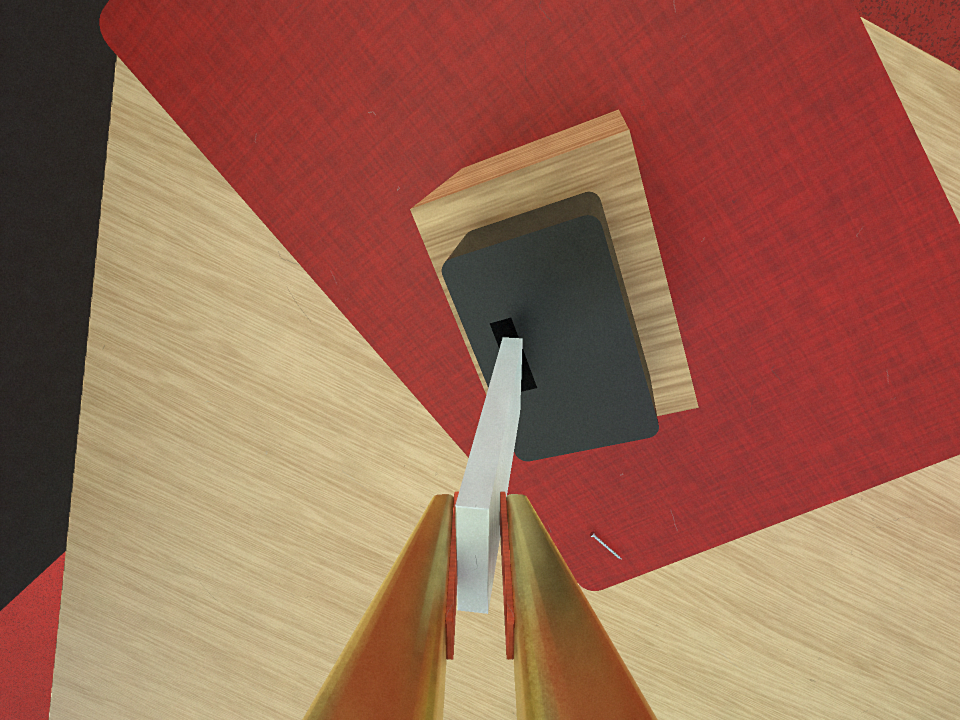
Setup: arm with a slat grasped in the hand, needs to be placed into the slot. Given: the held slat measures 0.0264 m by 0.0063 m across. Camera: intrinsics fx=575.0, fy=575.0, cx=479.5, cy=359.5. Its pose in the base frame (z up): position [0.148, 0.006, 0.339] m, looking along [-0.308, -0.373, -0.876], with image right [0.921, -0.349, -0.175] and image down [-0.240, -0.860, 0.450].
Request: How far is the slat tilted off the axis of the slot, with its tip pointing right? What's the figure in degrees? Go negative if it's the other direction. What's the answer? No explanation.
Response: -1

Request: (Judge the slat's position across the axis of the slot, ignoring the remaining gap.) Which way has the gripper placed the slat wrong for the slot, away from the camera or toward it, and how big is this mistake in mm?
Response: Away from the camera, 1.1 mm.

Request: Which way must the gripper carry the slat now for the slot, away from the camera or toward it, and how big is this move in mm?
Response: Toward the camera, 1.1 mm.

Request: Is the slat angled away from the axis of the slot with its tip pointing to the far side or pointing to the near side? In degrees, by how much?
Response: 3° to the far side

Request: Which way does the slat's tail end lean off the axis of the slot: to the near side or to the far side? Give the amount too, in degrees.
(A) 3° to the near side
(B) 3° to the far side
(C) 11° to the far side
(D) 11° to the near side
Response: A

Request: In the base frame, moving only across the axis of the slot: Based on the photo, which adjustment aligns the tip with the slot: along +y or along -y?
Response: +y

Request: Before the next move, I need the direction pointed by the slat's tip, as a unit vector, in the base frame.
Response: [-0.05, -0.04, -1.00]

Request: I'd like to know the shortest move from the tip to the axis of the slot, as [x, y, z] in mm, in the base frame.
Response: [-0.2, 1.5, 0.0]

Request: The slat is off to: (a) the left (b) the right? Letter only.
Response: b

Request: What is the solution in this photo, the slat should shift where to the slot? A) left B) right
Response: A

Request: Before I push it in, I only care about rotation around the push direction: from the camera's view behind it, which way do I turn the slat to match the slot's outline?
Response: Counterclockwise

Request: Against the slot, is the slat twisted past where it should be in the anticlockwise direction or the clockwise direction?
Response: clockwise

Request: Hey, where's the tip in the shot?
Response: x=511, y=375

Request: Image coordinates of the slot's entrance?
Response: x=513, y=356

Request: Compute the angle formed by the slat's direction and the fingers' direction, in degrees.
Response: 8

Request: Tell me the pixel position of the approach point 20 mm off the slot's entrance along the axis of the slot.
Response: x=506, y=384

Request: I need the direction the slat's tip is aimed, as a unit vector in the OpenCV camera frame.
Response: [0.14, -0.40, 0.90]

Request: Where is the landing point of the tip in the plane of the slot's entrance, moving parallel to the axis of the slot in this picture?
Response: x=515, y=359

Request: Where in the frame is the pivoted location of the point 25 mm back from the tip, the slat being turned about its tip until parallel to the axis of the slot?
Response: x=500, y=415
